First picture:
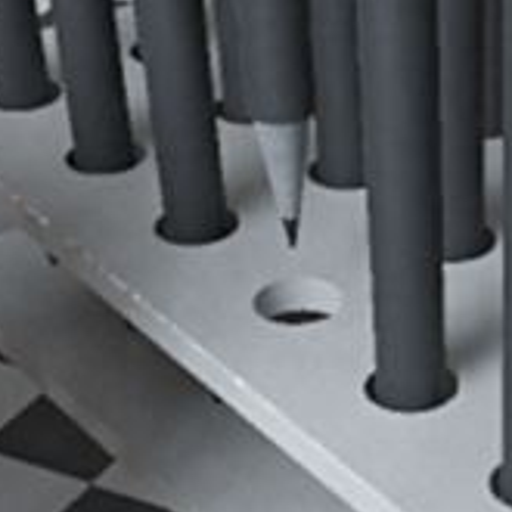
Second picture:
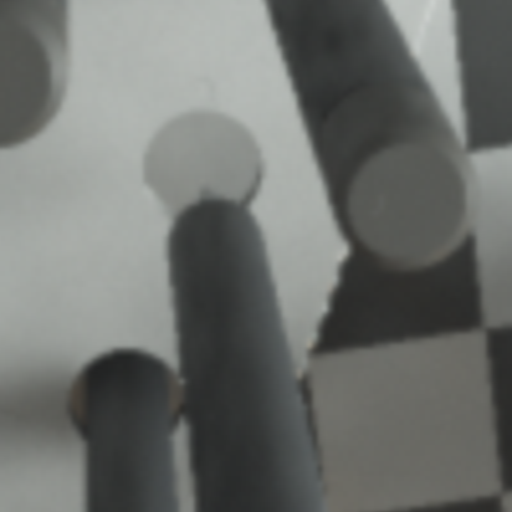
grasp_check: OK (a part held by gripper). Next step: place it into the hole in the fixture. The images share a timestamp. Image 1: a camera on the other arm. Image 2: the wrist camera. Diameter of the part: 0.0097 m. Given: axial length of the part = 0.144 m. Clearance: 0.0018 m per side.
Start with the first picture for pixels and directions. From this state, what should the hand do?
It's lined up and straight, so slide it straight in.
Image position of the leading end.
x=292, y=246
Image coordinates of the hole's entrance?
x=297, y=301
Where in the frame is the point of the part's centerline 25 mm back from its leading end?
x=278, y=73
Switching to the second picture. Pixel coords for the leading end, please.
x=205, y=191
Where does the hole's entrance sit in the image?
x=202, y=170
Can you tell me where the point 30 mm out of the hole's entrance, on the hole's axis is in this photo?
x=215, y=247
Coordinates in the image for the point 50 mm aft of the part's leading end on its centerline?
x=231, y=340
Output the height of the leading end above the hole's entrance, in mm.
9 mm
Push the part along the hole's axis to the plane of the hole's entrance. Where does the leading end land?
x=202, y=170
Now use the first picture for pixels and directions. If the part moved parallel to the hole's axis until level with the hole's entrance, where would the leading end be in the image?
x=297, y=300
